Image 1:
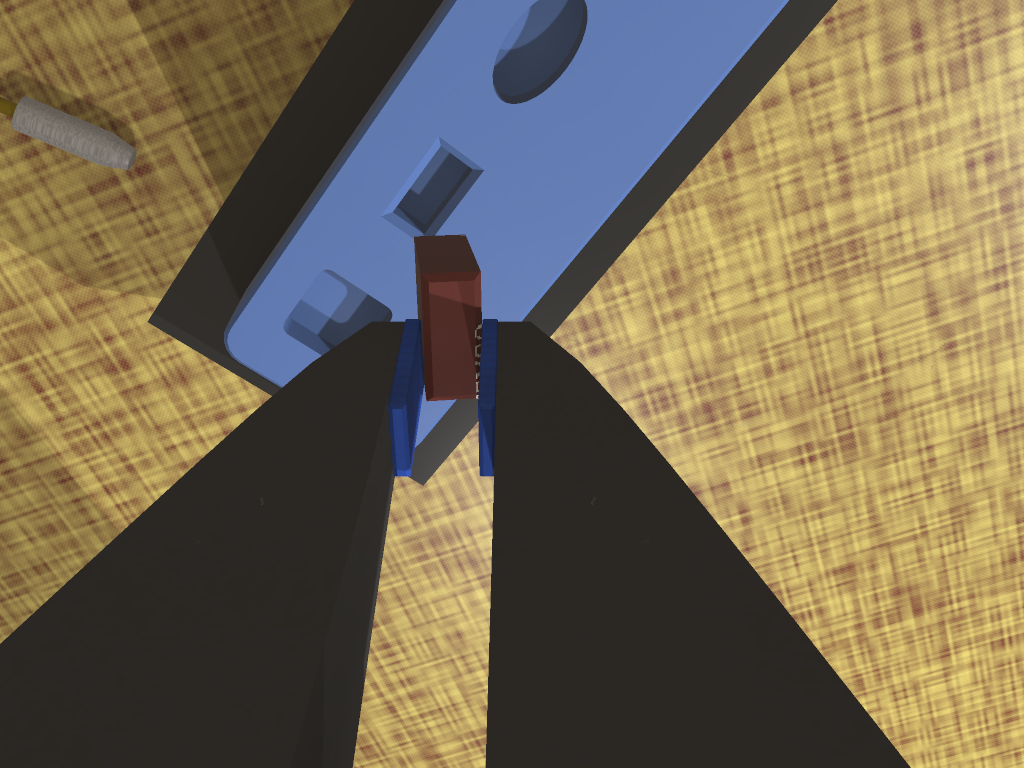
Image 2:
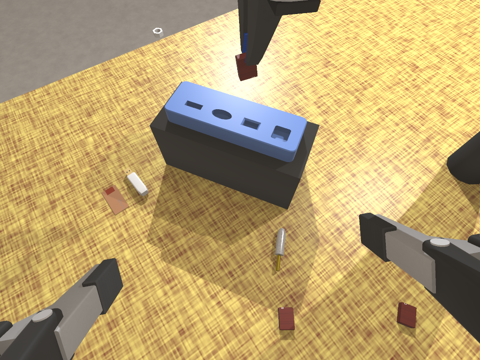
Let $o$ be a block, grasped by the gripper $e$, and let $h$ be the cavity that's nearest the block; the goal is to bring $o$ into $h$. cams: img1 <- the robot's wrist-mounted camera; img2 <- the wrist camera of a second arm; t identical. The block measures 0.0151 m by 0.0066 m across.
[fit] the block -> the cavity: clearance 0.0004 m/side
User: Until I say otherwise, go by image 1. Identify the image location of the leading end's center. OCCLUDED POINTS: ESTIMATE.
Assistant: (441, 290)
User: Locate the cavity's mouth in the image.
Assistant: (432, 193)
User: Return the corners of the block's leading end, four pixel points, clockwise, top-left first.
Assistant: (420, 241), (458, 239), (461, 337), (424, 339)
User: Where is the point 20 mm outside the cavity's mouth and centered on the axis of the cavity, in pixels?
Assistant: (428, 227)
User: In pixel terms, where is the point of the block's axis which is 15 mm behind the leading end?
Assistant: (449, 324)
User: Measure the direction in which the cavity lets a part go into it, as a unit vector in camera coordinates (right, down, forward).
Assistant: [-0.04, -0.47, 0.88]
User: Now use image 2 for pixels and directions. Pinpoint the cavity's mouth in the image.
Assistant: (250, 123)
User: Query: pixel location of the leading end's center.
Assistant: (248, 77)
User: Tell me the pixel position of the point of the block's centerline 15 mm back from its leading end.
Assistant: (246, 61)
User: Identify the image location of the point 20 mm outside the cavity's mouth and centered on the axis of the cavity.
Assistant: (251, 110)
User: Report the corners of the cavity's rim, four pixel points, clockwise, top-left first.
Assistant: (244, 118), (259, 123), (256, 128), (242, 124)
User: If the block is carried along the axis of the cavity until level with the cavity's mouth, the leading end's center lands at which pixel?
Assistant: (246, 122)
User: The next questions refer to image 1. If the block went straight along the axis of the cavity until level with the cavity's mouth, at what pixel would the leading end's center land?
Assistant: (448, 172)
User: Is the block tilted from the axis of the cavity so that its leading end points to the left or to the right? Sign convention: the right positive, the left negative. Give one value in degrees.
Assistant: -4.3
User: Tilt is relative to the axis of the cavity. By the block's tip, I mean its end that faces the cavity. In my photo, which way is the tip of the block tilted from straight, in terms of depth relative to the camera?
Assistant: Away from the camera
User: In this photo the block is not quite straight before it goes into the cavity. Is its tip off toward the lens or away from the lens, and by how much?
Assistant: Away from the lens, 7.6°
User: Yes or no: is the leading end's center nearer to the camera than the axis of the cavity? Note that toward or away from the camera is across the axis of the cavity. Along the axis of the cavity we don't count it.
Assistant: yes
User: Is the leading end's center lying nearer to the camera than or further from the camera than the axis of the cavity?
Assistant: nearer
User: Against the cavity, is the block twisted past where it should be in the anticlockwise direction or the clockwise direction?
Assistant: anticlockwise
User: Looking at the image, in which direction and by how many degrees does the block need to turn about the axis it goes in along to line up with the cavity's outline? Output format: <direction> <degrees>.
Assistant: clockwise 37.5
